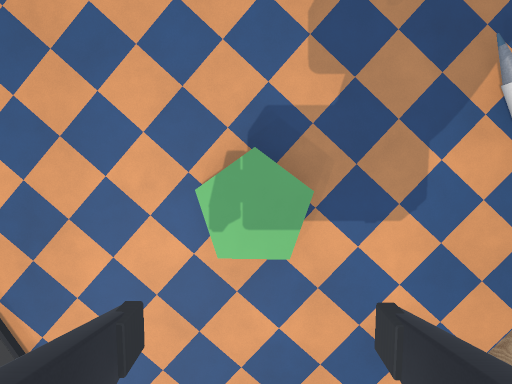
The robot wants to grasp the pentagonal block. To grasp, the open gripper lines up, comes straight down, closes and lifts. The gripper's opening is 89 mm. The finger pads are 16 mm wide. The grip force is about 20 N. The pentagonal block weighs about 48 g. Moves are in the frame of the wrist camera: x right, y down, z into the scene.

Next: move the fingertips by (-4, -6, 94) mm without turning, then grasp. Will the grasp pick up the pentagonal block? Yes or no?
Yes

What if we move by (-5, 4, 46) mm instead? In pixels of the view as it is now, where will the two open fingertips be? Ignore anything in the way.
(168, 292) and (331, 293)
